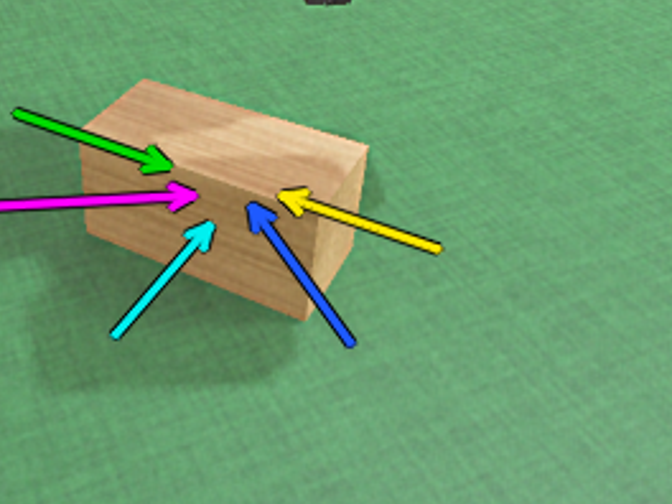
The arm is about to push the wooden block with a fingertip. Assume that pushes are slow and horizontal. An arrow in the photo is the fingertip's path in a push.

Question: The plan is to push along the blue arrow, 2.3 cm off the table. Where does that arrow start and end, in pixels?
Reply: From (350, 343) to (252, 207)

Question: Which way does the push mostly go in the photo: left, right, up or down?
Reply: up

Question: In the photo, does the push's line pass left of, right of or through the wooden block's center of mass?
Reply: Right of it

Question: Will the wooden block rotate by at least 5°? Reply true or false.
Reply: true
